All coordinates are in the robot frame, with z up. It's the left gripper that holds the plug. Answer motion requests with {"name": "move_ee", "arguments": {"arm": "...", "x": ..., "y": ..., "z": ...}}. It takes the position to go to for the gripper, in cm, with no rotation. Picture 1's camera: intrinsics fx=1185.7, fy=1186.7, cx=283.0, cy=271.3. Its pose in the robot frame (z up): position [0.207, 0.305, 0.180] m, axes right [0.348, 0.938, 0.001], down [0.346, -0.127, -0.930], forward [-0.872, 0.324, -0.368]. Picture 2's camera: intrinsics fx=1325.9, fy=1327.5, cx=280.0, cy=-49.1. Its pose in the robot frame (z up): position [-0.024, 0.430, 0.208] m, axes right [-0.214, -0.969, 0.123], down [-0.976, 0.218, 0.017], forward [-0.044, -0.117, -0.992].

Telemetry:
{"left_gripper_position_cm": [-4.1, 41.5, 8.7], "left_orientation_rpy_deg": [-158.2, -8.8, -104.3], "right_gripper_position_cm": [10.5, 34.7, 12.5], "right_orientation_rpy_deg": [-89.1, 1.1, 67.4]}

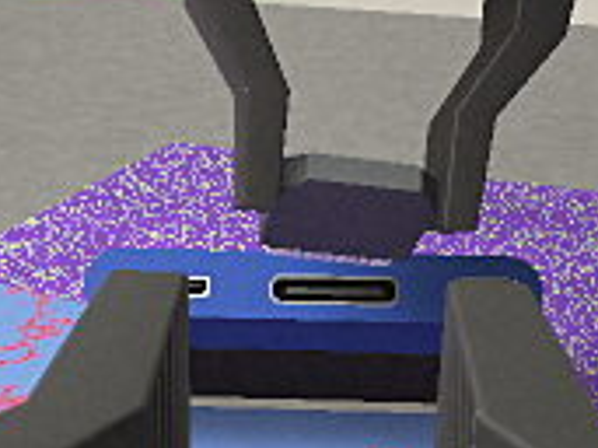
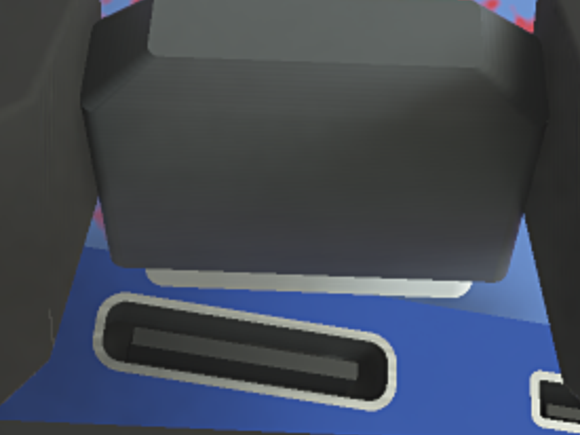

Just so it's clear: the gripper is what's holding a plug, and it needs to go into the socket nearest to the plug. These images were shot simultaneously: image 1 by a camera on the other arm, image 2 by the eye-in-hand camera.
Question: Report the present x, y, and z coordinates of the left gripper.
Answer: [-4.1, 41.5, 8.7]
